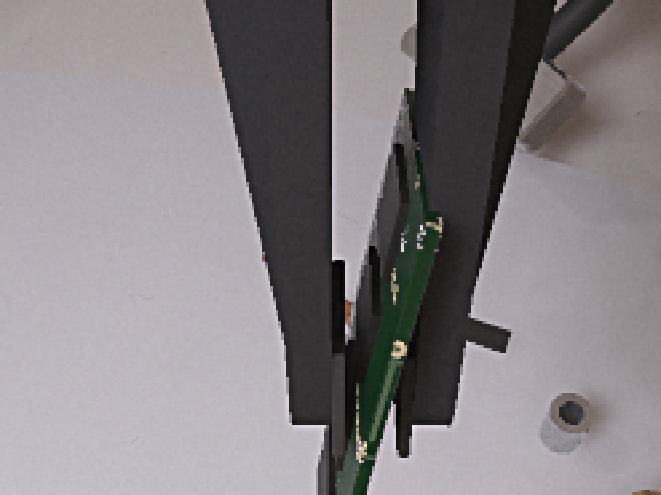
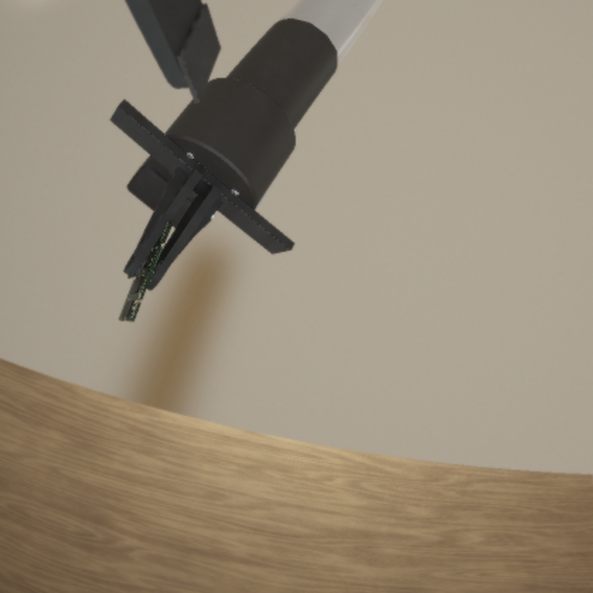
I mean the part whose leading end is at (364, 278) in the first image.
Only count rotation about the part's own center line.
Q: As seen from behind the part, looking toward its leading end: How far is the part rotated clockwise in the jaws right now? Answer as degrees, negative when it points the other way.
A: +10
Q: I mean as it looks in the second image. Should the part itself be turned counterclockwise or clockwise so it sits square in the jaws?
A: Clockwise
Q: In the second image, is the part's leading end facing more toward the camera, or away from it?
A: Toward
